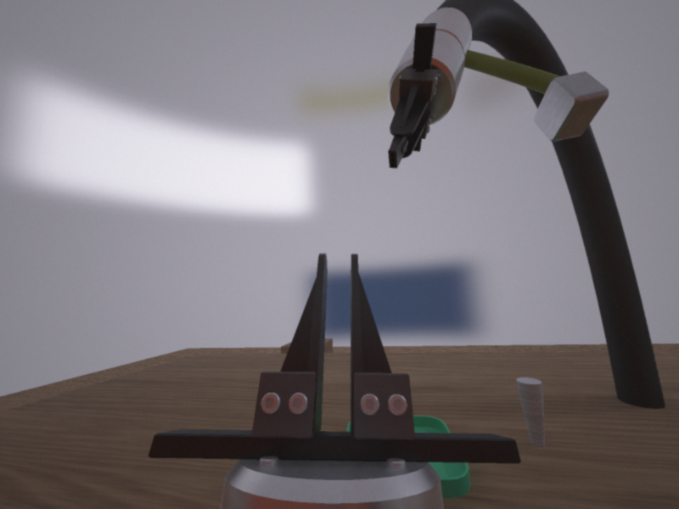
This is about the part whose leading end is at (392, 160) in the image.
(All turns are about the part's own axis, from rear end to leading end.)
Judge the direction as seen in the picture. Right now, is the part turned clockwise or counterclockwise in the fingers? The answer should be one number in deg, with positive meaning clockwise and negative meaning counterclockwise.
-6

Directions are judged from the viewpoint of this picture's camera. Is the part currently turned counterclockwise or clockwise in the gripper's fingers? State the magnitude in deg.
Counterclockwise, 6 degrees
